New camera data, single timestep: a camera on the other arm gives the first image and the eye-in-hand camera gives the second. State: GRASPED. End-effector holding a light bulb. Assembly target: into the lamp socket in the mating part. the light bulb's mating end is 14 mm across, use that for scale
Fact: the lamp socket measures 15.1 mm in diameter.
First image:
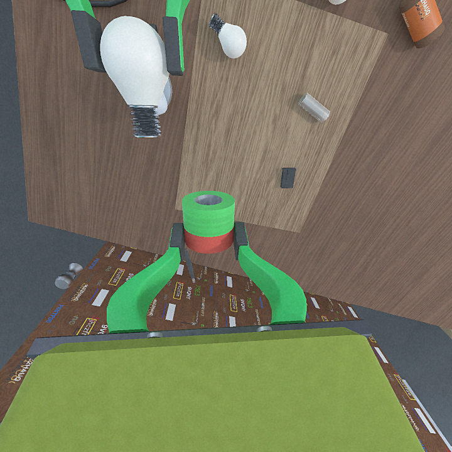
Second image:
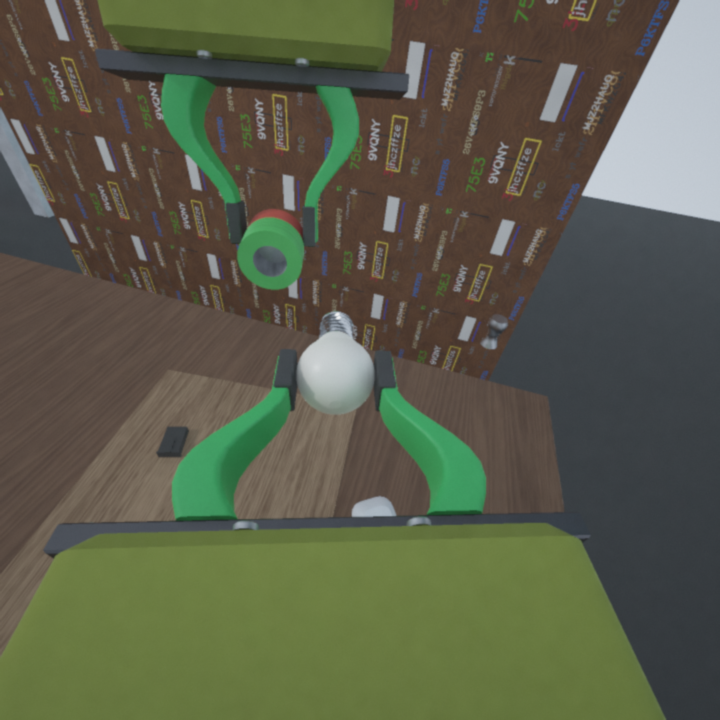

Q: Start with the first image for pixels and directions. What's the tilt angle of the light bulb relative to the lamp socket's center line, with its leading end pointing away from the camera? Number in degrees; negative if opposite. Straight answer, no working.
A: 0
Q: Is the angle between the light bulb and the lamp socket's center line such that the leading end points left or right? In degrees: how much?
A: 0 degrees
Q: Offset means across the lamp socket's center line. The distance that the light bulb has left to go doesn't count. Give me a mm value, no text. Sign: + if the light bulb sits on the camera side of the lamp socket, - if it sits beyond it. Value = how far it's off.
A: -16.1
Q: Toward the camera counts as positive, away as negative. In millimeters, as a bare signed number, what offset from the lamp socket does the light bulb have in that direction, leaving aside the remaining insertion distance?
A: -16.1
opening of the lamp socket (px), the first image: (208, 199)
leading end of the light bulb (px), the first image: (147, 136)
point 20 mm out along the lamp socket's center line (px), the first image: (208, 161)
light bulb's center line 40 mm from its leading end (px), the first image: (133, 33)
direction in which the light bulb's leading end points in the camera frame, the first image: [-0.03, 0.87, 0.50]
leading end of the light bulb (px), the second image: (336, 324)
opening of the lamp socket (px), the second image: (270, 261)
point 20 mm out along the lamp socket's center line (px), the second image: (263, 284)
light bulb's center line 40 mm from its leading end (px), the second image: (335, 394)
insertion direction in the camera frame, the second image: [-0.05, -0.69, 0.72]
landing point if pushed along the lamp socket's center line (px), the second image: (336, 287)
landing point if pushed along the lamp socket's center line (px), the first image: (155, 191)
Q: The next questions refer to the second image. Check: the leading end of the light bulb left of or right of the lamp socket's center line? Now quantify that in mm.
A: right, 32.1 mm
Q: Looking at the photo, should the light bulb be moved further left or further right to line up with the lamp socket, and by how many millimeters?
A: Further left, 32.1 mm
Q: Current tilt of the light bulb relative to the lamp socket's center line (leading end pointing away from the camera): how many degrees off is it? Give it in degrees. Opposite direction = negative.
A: 0
